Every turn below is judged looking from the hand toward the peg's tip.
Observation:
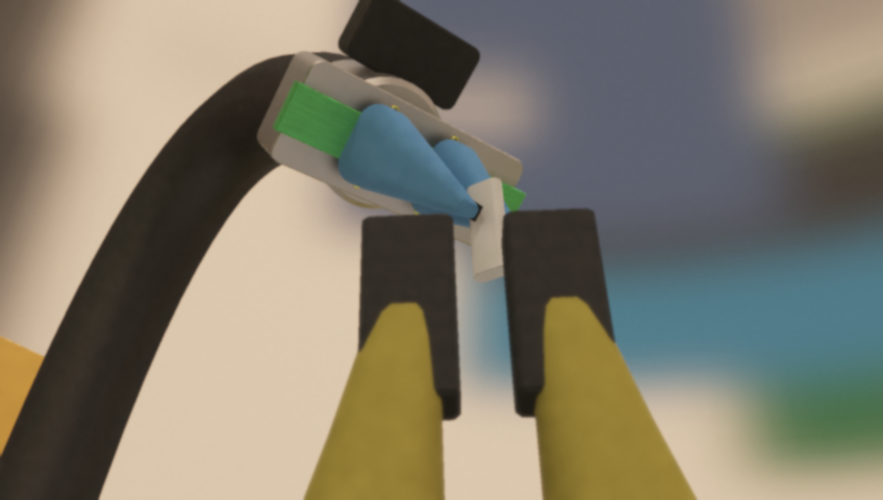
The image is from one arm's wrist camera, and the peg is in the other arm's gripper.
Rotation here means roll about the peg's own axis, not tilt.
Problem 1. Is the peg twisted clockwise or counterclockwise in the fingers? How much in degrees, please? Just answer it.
Counterclockwise, 24°

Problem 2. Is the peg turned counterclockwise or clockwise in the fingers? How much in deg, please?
Counterclockwise, 24°
